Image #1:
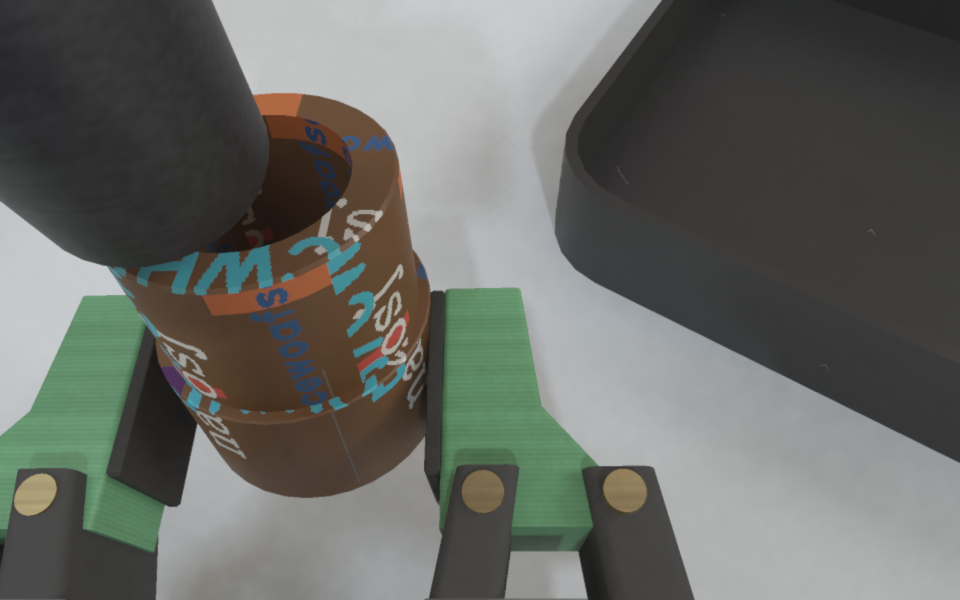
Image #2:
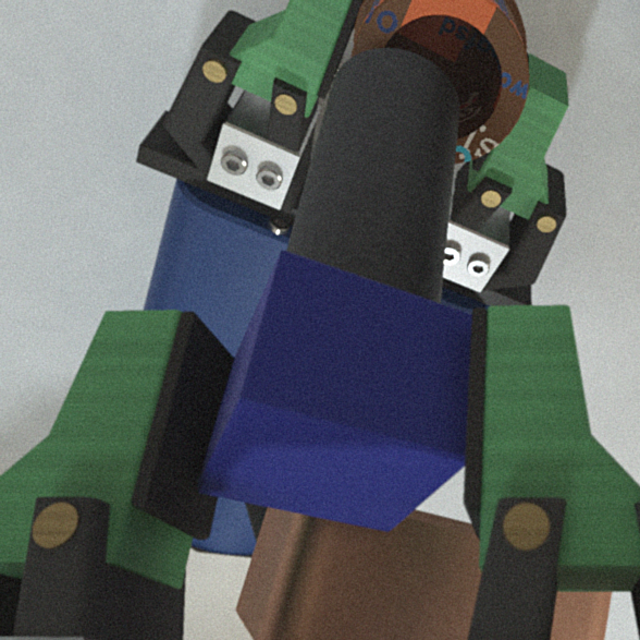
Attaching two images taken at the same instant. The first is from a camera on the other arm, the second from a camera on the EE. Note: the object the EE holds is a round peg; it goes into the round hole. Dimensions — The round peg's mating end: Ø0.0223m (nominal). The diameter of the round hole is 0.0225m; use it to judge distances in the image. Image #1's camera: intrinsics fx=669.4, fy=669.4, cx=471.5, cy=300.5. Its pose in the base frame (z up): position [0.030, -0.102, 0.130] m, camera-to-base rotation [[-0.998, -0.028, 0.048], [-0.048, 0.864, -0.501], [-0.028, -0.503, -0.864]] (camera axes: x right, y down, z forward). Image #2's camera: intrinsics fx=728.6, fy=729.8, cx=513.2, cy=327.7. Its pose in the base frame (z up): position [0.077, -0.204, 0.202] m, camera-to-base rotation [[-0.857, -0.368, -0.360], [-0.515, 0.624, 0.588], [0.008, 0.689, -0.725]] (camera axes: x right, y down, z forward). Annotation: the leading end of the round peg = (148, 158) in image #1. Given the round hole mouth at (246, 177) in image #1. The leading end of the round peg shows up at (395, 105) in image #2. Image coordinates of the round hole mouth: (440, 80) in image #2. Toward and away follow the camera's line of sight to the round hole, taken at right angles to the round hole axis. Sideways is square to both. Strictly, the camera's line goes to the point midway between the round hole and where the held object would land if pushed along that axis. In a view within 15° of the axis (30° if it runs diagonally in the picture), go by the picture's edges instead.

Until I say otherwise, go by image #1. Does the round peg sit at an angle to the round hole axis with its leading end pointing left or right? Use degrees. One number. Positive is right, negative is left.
6

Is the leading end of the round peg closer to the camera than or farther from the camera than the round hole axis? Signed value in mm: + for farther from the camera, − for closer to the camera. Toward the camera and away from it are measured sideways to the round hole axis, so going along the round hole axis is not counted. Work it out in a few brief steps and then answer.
Image #1: leading end at (148, 158), round hole at (246, 177)
Image #2: leading end at (395, 105), round hole at (440, 80)
Let g be the gap along the axis, d the offset away from image #1's camera, and s the offset to the right in image #1
s ≈ -7.8 mm
In image #1 it looks 4.2 mm out along the axis: 0.81 g + 0.59 d + 0.04 s = 4.2
In image #2 it looks 4.5 mm out along the axis: 0.27 g - 0.96 d - 0.09 s = 4.5
Solving: g = 7.0 mm, d = -2.0 mm
Answer: -2.0

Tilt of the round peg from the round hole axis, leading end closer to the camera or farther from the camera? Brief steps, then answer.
If it were straight, the round peg would be seen about 58° from end-on
It's seen about 39° from end-on
Its rear end leans 58 - 39 = 19° closer to the camera, so its leading end points farther from the camera
Answer: Farther

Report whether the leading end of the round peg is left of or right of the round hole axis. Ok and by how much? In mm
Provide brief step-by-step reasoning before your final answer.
Leading end at (148, 158), round hole at (246, 177)
Gap along the axis ≈ 7.0 mm
Pushed straight in, it lands at (176, 213)
Its miss has a component of 79.0 px left
Scale that way ≈ 10.08 px/mm
Offset = 79.0 / 10.08 = 7.8 mm
Answer: Left, 7.8 mm
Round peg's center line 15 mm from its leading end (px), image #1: (60, 44)
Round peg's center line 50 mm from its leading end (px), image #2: (352, 340)
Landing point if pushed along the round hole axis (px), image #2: (398, 93)

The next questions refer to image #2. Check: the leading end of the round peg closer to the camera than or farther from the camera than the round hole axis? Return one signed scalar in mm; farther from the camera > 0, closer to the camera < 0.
3.4

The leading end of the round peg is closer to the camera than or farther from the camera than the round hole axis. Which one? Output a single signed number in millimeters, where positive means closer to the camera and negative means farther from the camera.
-3.4
